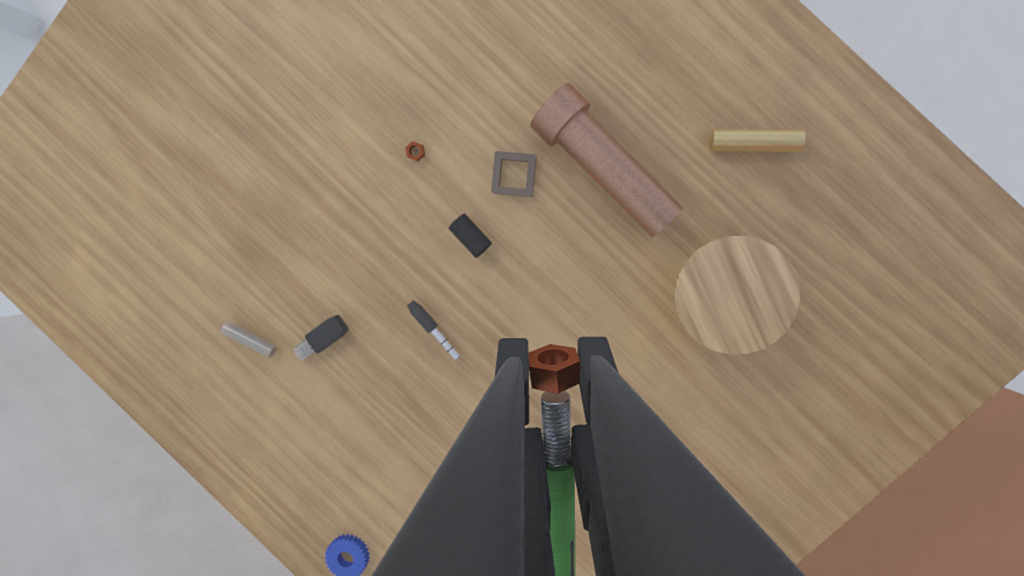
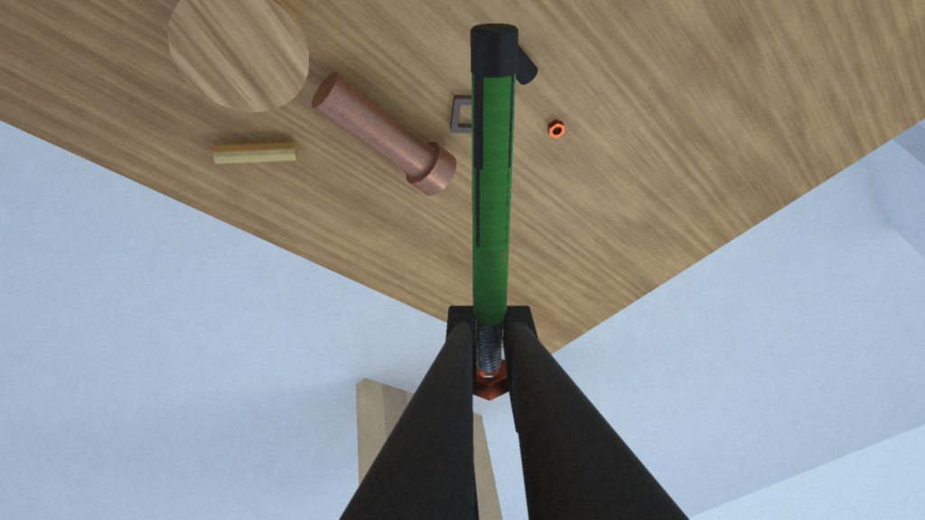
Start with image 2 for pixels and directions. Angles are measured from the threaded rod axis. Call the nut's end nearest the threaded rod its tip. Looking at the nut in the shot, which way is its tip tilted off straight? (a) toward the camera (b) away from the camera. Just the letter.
b
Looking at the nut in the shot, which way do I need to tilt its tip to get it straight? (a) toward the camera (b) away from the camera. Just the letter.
a
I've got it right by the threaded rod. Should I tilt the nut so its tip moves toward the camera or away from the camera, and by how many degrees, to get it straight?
Tip toward the camera, 2.3°
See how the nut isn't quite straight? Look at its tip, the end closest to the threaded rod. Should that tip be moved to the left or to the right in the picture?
Right
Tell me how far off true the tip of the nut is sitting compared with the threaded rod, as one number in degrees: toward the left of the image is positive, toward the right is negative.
3.1°
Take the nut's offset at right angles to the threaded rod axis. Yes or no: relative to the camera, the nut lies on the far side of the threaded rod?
Yes
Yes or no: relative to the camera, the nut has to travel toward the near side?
Yes
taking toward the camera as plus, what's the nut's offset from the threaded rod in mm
-2.0 mm
